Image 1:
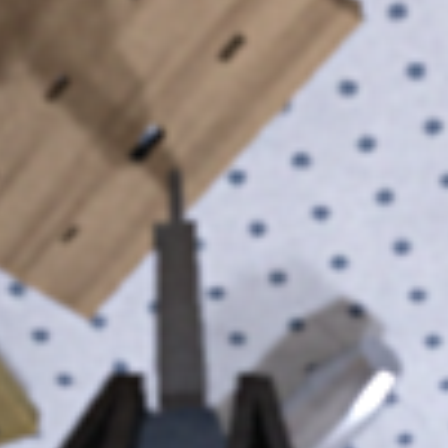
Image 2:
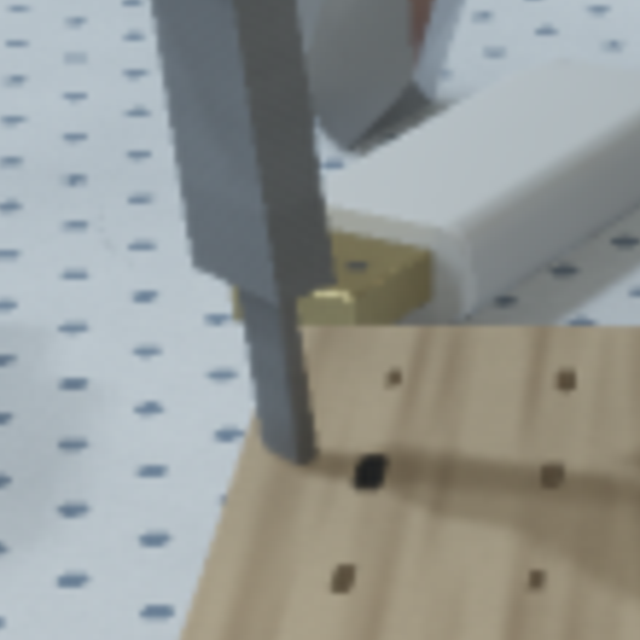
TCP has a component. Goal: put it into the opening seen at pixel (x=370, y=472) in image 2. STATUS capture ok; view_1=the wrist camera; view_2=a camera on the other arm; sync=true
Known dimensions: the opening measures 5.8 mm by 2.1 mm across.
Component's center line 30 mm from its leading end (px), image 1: (182, 372)
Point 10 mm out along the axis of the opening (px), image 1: (140, 197)
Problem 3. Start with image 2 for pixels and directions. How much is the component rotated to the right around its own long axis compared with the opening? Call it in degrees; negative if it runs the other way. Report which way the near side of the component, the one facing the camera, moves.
40
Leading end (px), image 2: (290, 454)
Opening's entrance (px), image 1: (146, 144)
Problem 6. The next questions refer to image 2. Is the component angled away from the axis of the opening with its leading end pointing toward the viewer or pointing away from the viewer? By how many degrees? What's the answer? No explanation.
Toward, 1°
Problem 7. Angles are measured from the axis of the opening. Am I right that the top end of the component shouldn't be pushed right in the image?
No
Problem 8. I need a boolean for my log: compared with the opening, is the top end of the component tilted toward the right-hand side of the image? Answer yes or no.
no
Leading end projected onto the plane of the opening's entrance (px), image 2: (291, 459)
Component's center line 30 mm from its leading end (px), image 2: (226, 31)
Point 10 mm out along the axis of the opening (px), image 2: (364, 334)
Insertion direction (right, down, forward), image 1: [-0.04, -0.60, 0.80]
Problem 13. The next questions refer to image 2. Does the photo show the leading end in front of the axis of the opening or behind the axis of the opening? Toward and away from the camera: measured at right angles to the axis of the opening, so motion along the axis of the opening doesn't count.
Behind
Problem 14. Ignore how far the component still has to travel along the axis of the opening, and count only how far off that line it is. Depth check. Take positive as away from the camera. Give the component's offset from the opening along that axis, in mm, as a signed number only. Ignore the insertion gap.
+2.8
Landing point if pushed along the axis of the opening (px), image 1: (176, 181)
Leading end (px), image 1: (176, 183)
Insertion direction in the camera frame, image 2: [0.03, 0.93, 0.36]
